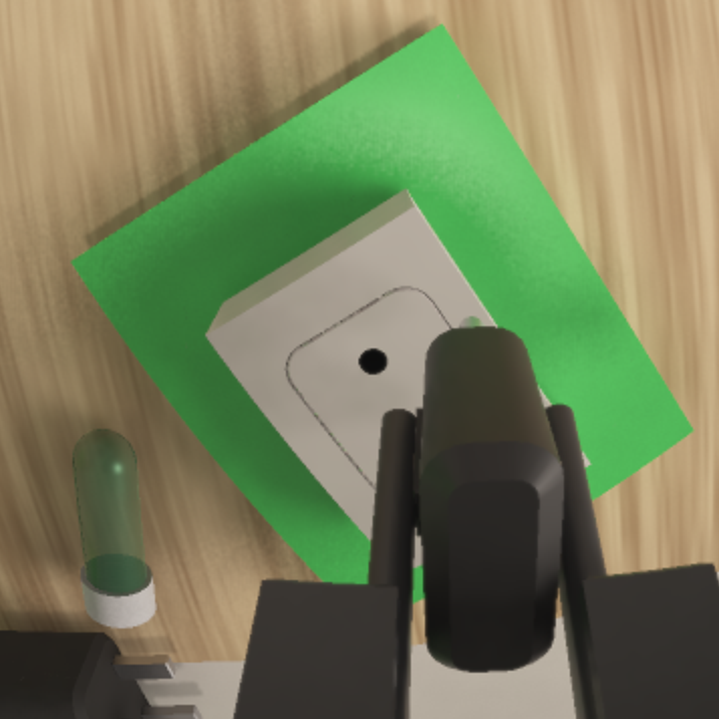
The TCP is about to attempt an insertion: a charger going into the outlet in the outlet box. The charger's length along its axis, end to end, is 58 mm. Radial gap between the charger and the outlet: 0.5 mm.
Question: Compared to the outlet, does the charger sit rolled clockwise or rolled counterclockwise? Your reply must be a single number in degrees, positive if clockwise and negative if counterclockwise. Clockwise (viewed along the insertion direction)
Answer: 31

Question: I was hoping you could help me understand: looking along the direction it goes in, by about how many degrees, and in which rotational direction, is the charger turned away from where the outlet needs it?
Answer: 31° clockwise

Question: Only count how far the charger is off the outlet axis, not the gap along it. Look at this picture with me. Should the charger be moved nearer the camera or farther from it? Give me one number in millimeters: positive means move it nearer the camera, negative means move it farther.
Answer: -5 mm

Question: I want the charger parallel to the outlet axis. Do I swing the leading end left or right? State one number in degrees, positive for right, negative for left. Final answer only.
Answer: -7

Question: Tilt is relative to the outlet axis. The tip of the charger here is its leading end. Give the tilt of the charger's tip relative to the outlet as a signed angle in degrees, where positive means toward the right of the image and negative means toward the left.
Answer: +7°

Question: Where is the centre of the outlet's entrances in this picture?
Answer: (401, 399)

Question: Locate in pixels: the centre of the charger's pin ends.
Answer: (472, 375)

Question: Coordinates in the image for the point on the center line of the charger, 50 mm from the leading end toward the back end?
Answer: (488, 544)

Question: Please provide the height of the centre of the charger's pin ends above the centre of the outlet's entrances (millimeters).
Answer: 9 mm

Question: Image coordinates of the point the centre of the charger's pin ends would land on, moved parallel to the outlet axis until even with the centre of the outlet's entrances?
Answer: (464, 358)

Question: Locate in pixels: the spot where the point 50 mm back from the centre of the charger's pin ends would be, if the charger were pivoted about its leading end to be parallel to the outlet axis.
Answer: (540, 530)
